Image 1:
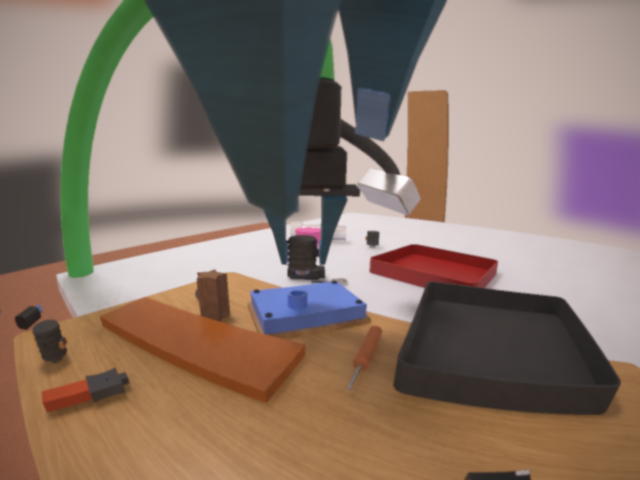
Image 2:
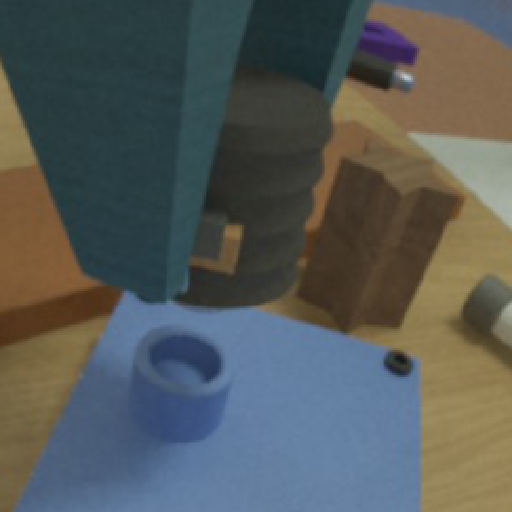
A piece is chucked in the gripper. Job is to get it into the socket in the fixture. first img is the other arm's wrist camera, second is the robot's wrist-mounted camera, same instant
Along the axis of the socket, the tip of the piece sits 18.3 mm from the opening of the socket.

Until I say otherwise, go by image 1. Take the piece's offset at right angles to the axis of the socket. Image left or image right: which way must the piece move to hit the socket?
Image left
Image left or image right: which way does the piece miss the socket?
Image right
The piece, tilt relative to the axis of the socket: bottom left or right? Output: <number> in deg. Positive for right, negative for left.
0
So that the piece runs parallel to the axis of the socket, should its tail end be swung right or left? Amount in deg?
0 deg
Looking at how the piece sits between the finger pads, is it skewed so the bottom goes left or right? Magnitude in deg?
0 deg
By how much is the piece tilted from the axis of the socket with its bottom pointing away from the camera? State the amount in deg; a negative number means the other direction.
+3
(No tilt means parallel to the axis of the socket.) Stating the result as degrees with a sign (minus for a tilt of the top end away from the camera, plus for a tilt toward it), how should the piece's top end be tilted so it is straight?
-3°
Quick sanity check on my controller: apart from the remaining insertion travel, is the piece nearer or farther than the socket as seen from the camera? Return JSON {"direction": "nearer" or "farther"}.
{"direction": "farther"}
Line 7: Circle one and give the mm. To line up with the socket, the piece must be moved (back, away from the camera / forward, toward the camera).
Forward, toward the camera, 2.0 mm
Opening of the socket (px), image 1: [297, 292]
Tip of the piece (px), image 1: [302, 272]
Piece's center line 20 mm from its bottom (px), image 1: [302, 250]
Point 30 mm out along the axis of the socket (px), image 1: [297, 260]
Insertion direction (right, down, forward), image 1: [-0.02, 0.98, 0.20]
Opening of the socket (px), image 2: [186, 356]
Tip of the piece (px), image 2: [202, 289]
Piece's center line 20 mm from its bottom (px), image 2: [222, 168]
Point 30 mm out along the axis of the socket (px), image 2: [220, 206]
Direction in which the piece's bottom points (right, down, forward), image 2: [-0.11, 0.70, 0.71]
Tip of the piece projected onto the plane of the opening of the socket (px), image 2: [183, 376]
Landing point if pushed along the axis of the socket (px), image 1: [302, 291]
